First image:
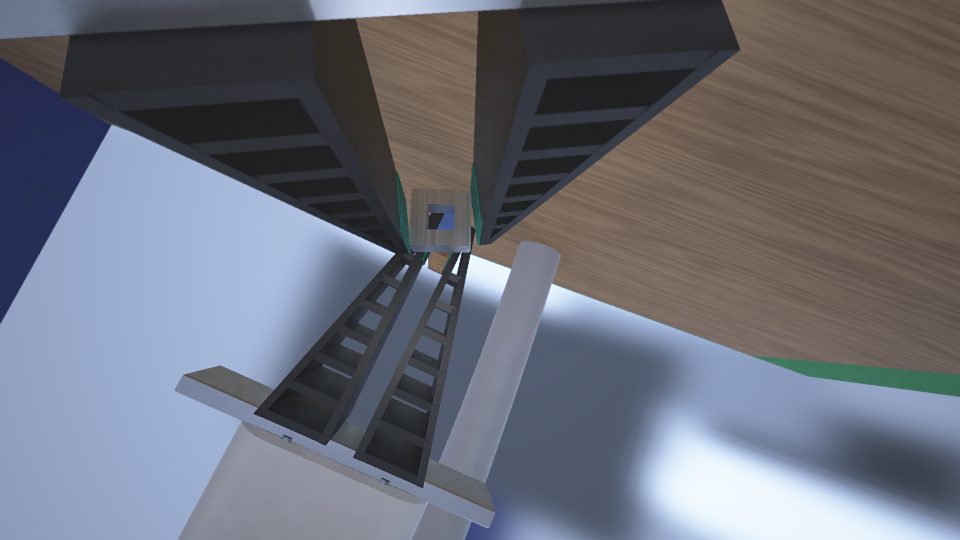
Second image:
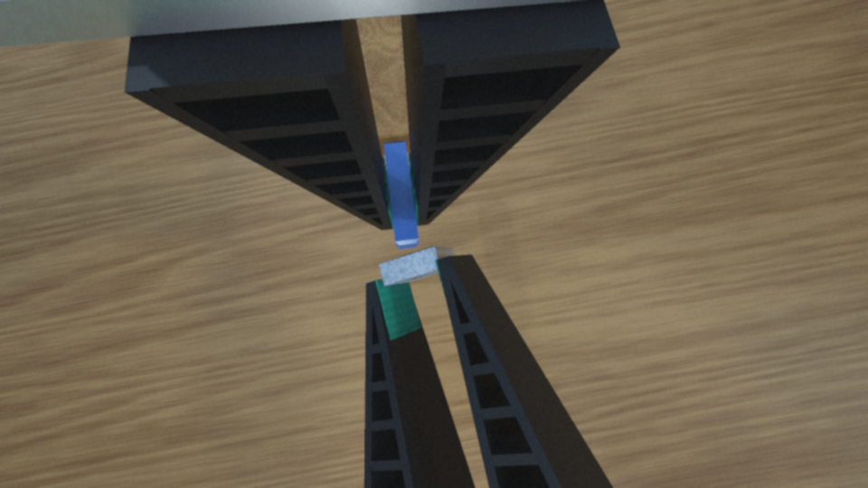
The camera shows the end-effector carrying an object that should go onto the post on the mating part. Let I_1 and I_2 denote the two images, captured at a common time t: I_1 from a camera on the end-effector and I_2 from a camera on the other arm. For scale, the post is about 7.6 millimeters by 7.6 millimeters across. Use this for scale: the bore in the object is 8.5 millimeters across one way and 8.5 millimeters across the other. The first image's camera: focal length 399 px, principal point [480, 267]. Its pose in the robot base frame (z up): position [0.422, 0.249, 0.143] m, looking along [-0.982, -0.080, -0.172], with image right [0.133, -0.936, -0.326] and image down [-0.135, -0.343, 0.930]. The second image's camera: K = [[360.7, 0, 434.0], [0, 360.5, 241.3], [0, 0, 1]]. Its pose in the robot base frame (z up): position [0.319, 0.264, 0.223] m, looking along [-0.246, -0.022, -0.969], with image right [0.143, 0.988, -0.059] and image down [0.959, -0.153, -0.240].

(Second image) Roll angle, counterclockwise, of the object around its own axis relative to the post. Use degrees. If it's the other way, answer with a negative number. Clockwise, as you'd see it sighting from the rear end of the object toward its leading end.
24.1
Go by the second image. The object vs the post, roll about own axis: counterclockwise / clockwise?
counterclockwise
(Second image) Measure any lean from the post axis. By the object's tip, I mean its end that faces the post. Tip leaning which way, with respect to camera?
Toward the camera.
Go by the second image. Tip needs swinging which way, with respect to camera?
Away from the camera.
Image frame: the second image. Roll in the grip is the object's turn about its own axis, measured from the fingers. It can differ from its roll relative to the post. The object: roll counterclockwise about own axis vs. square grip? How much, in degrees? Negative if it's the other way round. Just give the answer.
-7.6
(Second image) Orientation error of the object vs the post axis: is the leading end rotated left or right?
left
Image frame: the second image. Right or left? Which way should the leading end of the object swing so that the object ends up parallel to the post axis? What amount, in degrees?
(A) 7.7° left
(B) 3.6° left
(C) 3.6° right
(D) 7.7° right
D
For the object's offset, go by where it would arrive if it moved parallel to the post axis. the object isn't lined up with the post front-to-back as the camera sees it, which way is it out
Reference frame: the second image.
forward, toward the camera
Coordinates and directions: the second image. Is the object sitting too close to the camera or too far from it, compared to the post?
Too close
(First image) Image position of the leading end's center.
[441, 224]
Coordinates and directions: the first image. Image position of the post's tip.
[452, 221]
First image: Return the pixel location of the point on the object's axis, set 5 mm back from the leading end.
[441, 219]
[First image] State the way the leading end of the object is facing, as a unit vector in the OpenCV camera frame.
[-0.05, 0.27, 0.96]
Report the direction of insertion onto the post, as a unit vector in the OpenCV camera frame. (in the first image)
[-0.13, 0.12, 0.98]
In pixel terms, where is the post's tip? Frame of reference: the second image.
[407, 246]
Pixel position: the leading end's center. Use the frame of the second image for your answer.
[417, 255]
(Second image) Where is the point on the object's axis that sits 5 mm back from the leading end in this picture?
[421, 270]
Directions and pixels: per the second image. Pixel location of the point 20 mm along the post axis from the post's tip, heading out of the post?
[415, 307]
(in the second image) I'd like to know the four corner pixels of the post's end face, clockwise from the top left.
[399, 245], [415, 243], [416, 247], [400, 249]
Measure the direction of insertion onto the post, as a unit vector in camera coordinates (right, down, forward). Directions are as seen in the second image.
[-0.14, -0.96, 0.26]
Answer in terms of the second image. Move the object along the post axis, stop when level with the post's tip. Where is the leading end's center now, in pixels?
[415, 242]
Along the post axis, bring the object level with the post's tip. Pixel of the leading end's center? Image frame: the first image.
[441, 227]
